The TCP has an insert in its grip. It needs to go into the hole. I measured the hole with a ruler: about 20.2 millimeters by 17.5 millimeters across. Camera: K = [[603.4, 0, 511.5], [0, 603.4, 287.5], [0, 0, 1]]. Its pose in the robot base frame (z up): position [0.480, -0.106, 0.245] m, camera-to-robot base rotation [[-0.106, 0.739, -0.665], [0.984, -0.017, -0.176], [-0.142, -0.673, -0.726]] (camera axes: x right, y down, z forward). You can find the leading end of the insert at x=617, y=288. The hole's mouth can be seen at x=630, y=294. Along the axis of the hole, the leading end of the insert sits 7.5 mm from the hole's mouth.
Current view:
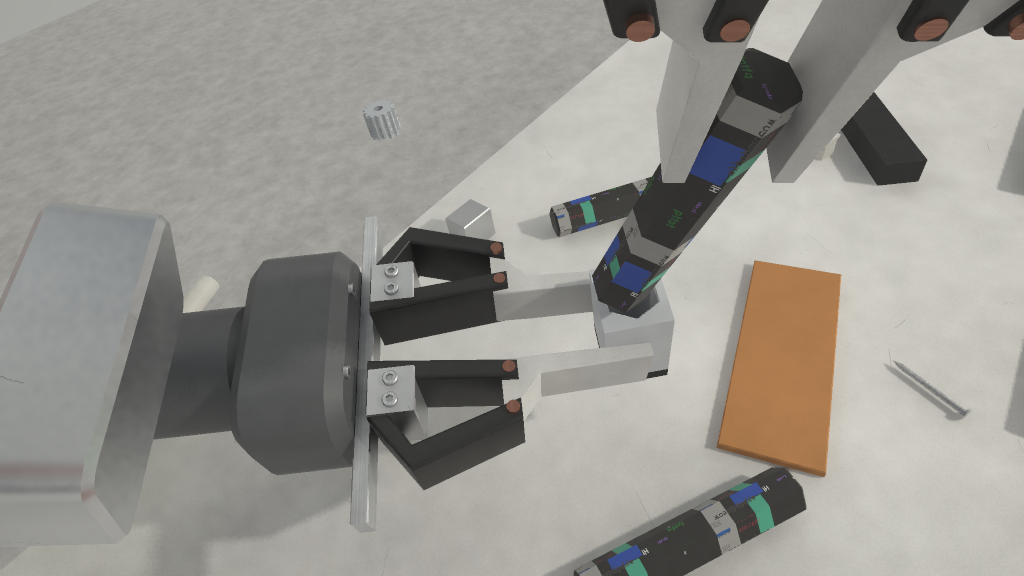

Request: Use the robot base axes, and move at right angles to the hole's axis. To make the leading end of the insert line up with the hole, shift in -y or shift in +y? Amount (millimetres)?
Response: 5 mm +y
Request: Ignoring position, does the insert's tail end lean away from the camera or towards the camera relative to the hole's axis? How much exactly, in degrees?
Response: 1° towards
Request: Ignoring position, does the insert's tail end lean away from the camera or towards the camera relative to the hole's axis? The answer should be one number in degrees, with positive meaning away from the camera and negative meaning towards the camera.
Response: -1
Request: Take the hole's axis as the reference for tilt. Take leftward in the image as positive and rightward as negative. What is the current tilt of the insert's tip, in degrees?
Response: 20°
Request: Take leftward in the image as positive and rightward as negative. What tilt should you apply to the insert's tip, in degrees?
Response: -20°
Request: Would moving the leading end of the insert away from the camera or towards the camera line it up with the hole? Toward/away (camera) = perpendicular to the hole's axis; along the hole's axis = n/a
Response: away
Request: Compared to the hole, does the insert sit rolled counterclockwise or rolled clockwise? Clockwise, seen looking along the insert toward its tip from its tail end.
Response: counterclockwise
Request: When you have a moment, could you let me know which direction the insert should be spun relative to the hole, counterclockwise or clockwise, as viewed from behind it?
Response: Clockwise
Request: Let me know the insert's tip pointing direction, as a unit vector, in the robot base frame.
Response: [-0.19, -0.35, -0.92]
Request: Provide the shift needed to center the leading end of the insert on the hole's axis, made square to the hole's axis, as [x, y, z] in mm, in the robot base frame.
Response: [-2.3, 4.5, 0.4]
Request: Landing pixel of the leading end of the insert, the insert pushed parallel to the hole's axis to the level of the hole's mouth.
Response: x=617, y=299
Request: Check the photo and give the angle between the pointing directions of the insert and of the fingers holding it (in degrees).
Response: 15
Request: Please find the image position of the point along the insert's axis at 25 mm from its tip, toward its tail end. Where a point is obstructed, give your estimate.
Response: x=644, y=249
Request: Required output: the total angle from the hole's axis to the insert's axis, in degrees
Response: 20
